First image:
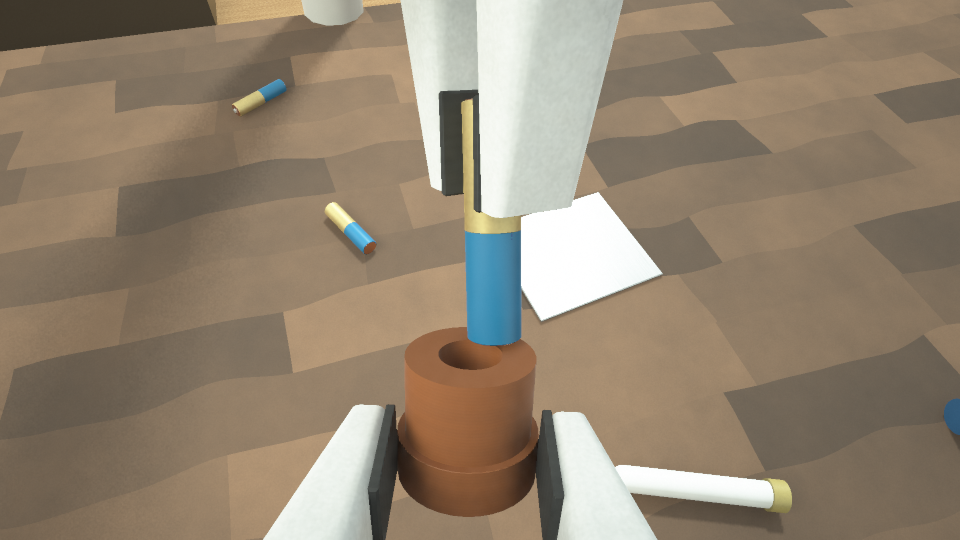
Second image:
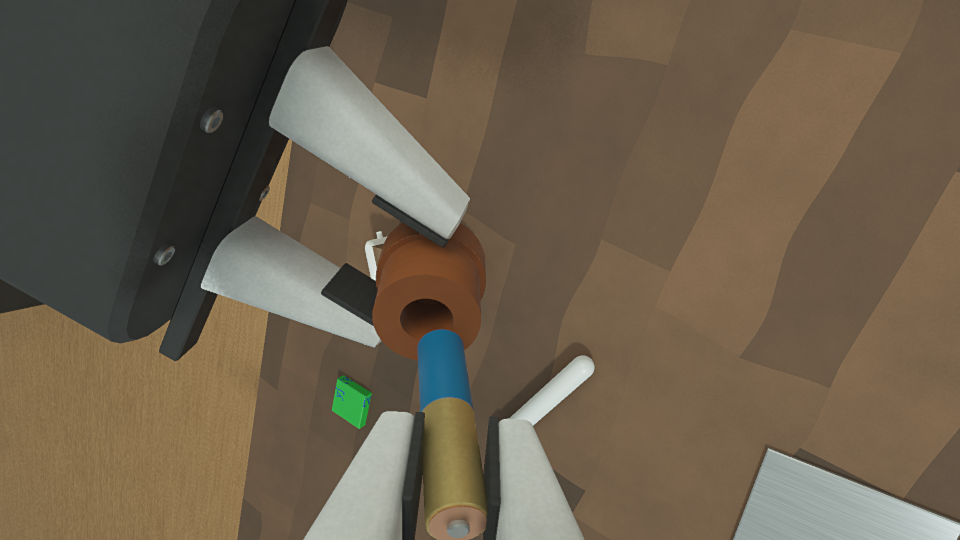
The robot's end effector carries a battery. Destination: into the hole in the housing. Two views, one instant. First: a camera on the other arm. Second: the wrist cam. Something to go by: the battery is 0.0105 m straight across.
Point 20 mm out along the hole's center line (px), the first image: (474, 249)
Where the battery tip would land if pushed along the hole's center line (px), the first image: (494, 340)
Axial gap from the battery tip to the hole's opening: 0.7 mm

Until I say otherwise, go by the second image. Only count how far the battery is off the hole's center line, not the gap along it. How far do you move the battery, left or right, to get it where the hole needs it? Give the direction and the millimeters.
3.6 mm left

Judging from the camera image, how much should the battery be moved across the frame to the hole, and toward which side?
3.6 mm toward the left
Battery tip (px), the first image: (494, 337)
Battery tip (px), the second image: (440, 346)
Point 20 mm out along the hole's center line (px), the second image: (419, 384)

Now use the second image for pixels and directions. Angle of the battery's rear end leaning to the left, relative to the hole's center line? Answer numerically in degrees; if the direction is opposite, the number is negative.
-6

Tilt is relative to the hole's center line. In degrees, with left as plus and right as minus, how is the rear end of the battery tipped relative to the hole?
-6°
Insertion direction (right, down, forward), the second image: [0.00, -0.54, 0.84]
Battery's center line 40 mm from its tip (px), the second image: (455, 502)
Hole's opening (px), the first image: (470, 354)
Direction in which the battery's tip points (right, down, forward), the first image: [0.02, 0.97, 0.23]

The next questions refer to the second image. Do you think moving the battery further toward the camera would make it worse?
No
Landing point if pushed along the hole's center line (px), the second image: (440, 344)
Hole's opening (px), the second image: (426, 320)
